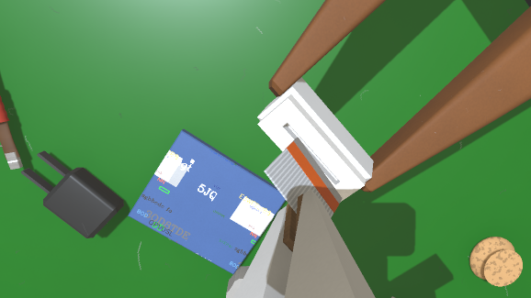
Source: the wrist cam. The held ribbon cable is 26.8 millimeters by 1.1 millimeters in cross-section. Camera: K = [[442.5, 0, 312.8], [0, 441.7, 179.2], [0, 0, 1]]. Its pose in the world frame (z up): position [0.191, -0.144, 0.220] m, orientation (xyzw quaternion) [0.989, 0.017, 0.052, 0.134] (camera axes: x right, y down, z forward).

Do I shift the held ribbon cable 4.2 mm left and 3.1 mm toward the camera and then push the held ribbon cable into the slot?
No. Swing the held ribbon cable's tail end 8.5° right and 4.5° toward the camera, pivoting on its leading end. Twist it 4.3° counterclockwise, as seen from its tail end. Then make that move, and slide it straight in.

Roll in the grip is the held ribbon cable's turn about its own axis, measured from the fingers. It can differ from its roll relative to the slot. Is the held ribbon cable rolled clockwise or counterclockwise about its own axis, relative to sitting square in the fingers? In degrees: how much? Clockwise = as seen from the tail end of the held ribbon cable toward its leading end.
1.5° clockwise

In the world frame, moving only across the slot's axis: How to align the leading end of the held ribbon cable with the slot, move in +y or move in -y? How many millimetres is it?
4.2 mm +y

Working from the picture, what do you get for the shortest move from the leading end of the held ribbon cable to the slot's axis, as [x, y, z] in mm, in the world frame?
[-3.1, 4.2, 0.1]
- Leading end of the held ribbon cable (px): [319, 168]
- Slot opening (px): [311, 155]
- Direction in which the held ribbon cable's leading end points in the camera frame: [0.32, -0.44, 0.84]
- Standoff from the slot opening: 1.4 mm
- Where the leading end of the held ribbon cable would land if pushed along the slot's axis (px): [320, 167]
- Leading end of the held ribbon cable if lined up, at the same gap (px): [311, 156]
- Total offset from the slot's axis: 5.2 mm
